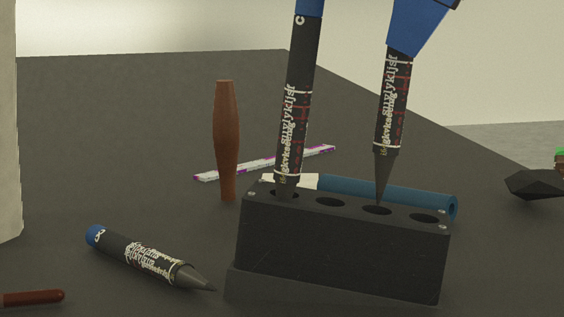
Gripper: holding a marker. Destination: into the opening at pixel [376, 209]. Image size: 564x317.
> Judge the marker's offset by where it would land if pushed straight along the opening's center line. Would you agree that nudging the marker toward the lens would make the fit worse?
No

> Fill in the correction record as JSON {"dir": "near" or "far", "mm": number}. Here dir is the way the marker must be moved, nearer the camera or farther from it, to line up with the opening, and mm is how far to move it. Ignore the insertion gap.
{"dir": "near", "mm": 11}
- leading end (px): (377, 204)
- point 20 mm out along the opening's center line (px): (382, 177)
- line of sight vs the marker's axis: 77 degrees
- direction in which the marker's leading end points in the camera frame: [-0.12, 0.98, 0.18]

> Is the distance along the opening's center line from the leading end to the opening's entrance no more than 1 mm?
yes
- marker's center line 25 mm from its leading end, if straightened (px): (384, 164)
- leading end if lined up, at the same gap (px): (376, 209)
